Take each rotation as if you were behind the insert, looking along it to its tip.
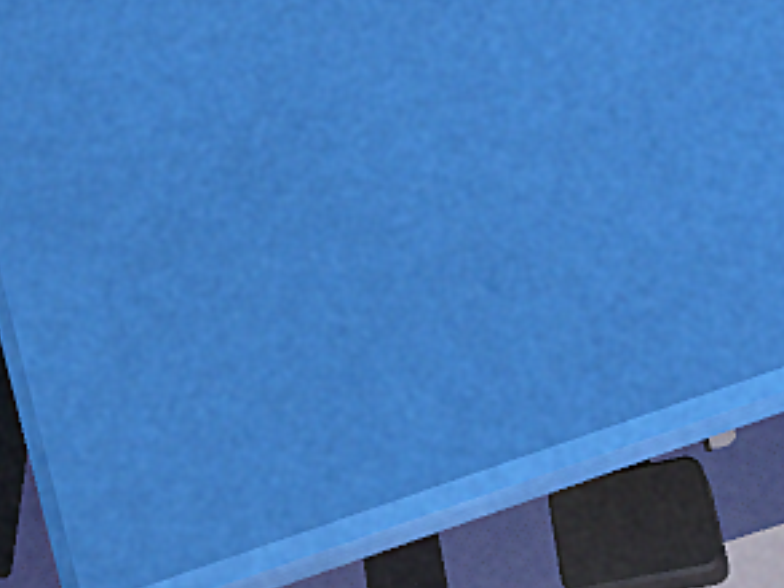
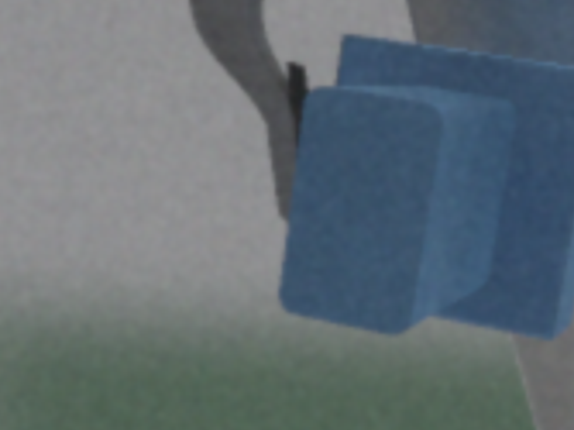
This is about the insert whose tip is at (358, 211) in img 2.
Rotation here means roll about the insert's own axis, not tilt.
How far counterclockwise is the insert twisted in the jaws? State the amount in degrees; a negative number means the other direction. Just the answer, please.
19
